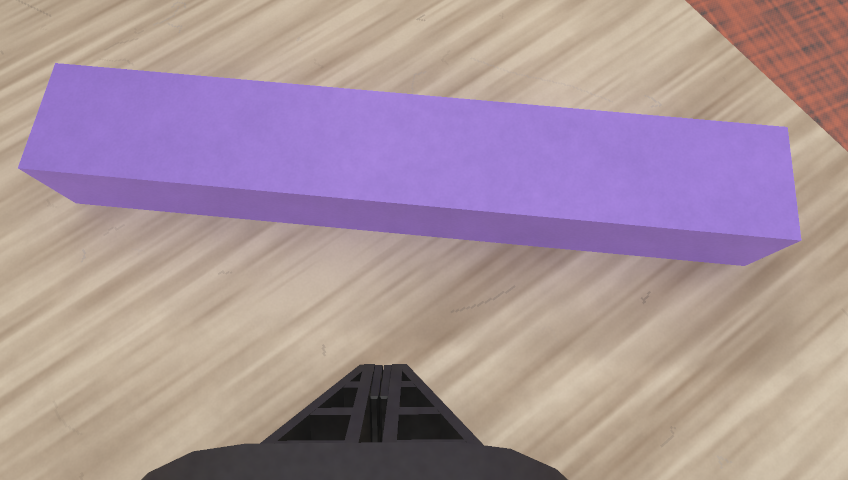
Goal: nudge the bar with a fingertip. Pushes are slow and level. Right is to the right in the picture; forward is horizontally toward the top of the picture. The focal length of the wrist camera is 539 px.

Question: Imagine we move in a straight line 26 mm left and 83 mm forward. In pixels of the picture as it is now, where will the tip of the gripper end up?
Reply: (308, 121)

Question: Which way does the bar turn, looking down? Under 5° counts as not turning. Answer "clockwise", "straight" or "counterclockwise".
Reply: clockwise
